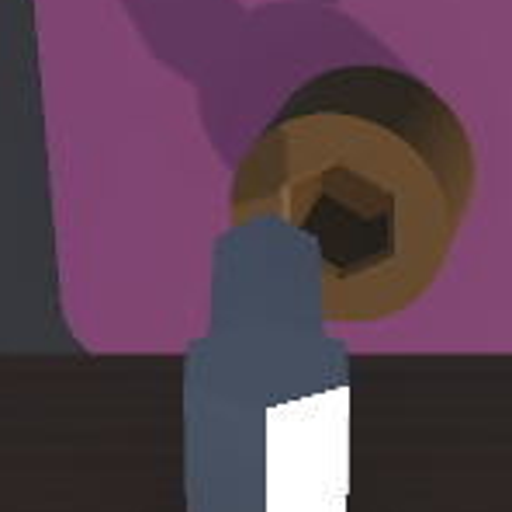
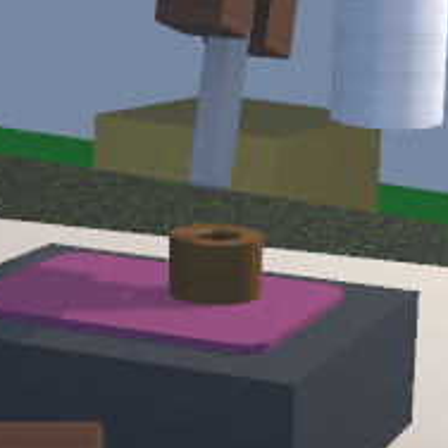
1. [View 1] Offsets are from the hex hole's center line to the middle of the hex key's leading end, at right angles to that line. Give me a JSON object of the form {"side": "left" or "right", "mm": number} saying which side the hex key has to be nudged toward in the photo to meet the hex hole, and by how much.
{"side": "right", "mm": 3.4}
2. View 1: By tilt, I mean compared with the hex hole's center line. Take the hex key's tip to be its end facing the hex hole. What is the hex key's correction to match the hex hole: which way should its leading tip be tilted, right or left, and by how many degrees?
Right, 16 degrees
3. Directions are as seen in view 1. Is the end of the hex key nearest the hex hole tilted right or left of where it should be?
left
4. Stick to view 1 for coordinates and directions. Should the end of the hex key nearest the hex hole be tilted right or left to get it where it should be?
right
